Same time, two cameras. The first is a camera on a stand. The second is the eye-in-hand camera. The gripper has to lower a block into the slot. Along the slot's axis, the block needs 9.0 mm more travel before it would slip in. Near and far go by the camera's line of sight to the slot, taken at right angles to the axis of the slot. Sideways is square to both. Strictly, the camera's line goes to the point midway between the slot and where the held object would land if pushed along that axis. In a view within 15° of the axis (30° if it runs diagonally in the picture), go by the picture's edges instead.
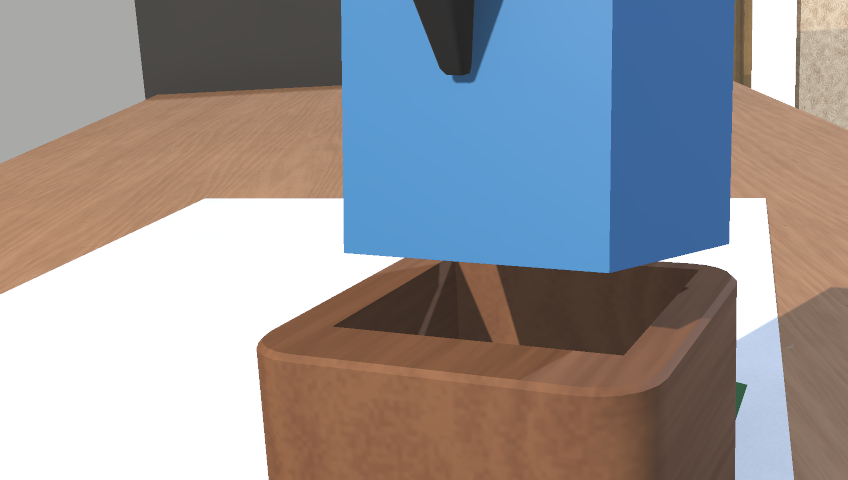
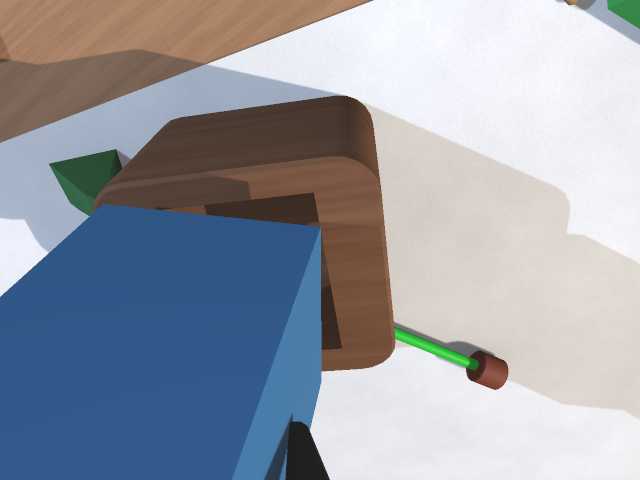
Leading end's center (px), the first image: (542, 248)
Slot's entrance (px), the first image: (525, 296)
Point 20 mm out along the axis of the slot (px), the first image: (522, 188)
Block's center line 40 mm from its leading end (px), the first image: (543, 21)
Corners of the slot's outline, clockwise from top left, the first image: (332, 326), (454, 253), (699, 269), (623, 355)
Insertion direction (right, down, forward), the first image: [0.05, 0.97, 0.23]
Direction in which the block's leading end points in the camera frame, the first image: [0.00, 0.99, 0.10]
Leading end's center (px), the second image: (222, 300)
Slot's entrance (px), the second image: (235, 287)
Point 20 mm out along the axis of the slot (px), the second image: (217, 341)
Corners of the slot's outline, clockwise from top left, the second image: (109, 215), (313, 192), (342, 348), (175, 360)
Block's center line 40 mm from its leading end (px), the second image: (142, 448)
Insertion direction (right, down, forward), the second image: [0.05, -0.55, 0.84]
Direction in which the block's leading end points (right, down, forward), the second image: [0.19, -0.57, 0.80]
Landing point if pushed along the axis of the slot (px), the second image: (229, 278)
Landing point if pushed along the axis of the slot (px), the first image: (543, 296)
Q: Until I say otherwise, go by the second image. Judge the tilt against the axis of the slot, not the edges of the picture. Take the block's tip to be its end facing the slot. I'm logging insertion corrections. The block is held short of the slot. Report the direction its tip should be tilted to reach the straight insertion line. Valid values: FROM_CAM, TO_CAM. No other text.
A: FROM_CAM
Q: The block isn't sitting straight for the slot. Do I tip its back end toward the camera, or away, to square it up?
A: Toward
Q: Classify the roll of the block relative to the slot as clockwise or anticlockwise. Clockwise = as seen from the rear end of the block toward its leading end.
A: Clockwise
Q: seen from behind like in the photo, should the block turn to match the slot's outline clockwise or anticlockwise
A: anticlockwise
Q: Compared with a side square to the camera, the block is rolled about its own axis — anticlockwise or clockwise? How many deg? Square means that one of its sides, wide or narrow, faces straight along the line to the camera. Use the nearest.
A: Anticlockwise, 27.3 degrees
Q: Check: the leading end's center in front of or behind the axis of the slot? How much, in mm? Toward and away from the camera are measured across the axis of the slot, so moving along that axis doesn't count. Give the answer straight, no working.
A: In front, 2.5 mm
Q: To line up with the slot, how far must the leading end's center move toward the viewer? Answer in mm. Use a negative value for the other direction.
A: -2.5
